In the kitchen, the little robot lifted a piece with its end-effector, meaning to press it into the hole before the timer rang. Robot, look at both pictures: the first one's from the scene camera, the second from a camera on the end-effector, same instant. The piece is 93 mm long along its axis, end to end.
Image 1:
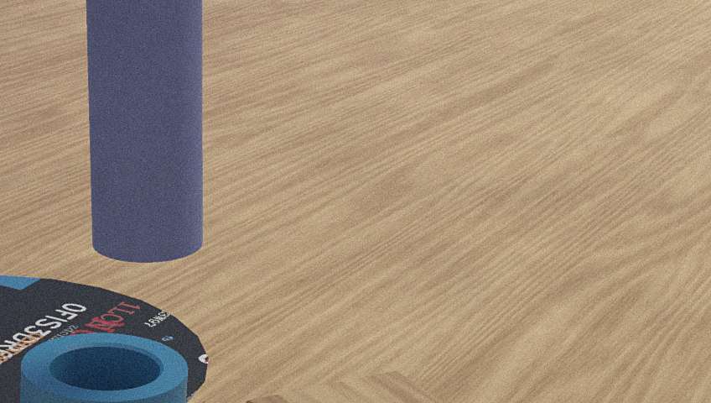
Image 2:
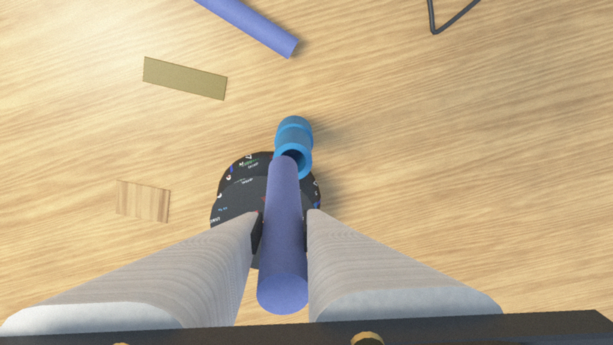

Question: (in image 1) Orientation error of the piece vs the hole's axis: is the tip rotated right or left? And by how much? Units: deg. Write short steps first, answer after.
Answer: Tip at (147, 242)
30 mm back along its center line: (144, 35)
If it were straight, that would be at (158, 35)
The difference has a component of 13.9 px left
At about 7.42 px/mm, that's 13.9 / 7.42 = 1.9 mm
Its back end leans asin(1.9 / 30) = 4° that way, so its tip points right
=> Right, 4°
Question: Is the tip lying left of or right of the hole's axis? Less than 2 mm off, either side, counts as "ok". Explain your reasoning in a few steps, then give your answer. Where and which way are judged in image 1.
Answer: Tip at (147, 242), hole at (105, 365)
Gap along the axis ≈ 18.8 mm
Pushed straight in, it lands at (141, 364)
Its miss has a component of 36.1 px right
Scale that way ≈ 6.97 px/mm
Offset = 36.1 / 6.97 = 5.2 mm
=> Right
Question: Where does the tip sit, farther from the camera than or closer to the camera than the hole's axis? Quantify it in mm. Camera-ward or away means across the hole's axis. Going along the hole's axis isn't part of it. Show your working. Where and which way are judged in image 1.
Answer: Image 1: tip at (147, 242), hole at (105, 365)
Image 2: tip at (283, 169), hole at (292, 162)
Let g be the gap along the axis, d the offset away from image 1's camera, and s the offset to the right in image 1
s ≈ 5.2 mm
In image 1 it looks 17.5 mm out along the axis: 0.91 g + 0.41 d = 17.5
In image 2 it looks 4.1 mm out along the axis: 0.33 g + 0.76 d - 0.55 s = 4.1
Solving: g = 18.8 mm, d = 1.0 mm
=> Farther, 1.0 mm
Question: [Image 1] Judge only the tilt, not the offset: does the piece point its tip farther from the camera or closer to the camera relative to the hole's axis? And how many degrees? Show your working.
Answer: Tip at (147, 242)
30 mm back along its center line: (144, 35)
If it were straight, that would be at (158, 35)
The difference has a component of 0.3 px closer to the camera
At about 1.65 px/mm, that's 0.3 / 1.65 = 0.2 mm
Its back end leans asin(0.2 / 30) = 0° that way
=> 0°
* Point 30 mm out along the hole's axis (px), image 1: (114, 167)
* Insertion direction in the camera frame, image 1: [-0.09, 0.95, 0.31]
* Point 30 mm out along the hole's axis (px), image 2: (291, 181)
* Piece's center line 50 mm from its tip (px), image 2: (283, 216)
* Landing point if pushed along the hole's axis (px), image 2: (284, 157)
